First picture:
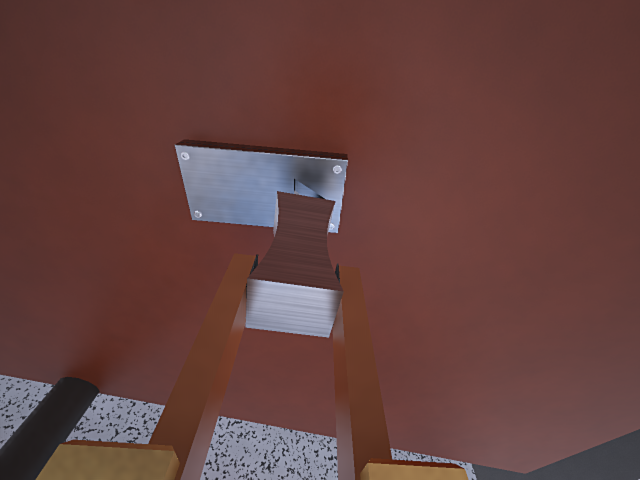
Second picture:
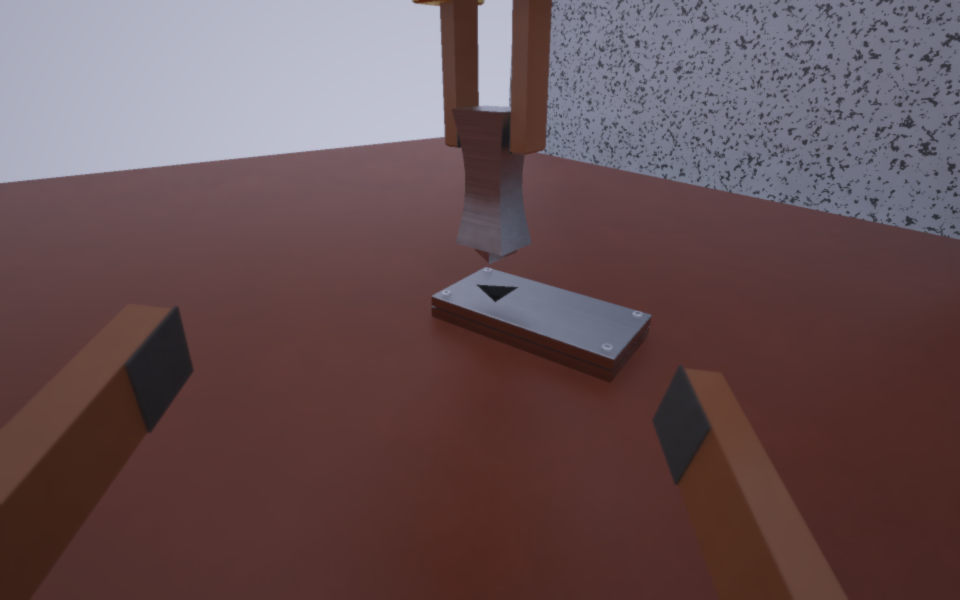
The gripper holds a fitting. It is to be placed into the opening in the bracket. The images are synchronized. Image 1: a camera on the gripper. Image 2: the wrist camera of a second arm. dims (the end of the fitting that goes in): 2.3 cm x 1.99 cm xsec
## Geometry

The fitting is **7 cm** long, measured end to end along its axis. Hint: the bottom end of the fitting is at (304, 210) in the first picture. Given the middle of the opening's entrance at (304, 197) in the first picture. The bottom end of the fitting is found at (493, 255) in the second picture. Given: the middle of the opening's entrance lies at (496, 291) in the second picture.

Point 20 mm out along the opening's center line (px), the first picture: (301, 213)
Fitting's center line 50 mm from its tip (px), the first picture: (296, 270)
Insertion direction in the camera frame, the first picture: [0.05, -0.57, 0.82]
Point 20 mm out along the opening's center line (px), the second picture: (498, 255)
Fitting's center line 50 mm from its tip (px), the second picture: (493, 154)
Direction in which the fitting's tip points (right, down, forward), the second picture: [0.01, 0.91, 0.42]
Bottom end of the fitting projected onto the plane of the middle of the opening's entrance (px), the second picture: (492, 291)
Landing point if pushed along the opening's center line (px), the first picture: (307, 194)
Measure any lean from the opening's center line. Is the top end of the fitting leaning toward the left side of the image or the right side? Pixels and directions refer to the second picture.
Left side
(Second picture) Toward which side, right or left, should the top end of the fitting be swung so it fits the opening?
right
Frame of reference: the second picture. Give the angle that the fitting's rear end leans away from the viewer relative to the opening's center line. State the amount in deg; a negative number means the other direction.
+1.1
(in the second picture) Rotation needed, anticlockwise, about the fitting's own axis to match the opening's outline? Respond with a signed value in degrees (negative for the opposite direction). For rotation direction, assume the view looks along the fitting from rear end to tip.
+6.1
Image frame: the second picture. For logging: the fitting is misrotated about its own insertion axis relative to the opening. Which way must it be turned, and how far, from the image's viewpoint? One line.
counterclockwise 6.1 degrees
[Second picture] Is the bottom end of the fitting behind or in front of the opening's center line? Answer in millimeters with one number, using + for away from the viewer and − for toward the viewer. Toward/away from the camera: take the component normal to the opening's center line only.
-1
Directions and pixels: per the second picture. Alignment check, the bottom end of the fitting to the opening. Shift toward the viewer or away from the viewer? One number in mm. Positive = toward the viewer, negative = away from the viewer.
-1
